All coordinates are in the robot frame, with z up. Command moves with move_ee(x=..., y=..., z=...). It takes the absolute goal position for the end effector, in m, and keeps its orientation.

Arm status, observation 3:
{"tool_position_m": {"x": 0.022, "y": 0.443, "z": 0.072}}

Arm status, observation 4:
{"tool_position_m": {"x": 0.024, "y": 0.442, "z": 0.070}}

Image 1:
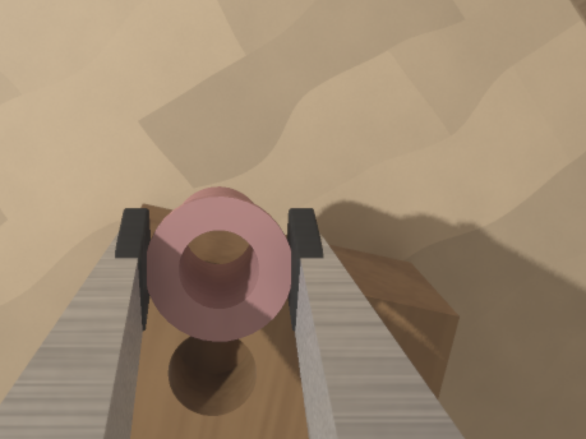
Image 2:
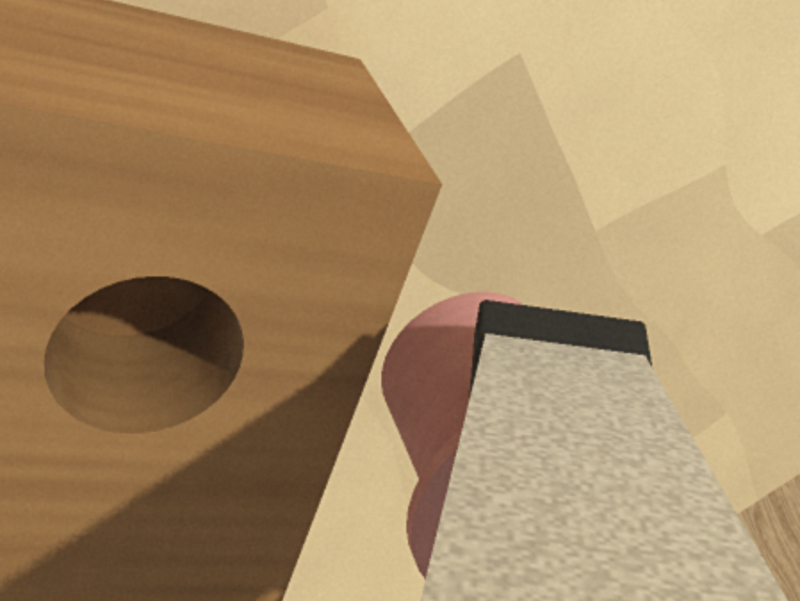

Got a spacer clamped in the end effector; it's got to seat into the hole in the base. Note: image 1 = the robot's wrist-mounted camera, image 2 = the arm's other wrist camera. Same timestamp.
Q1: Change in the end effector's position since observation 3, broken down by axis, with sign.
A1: {"x": 0.002, "y": -0.001, "z": -0.002}
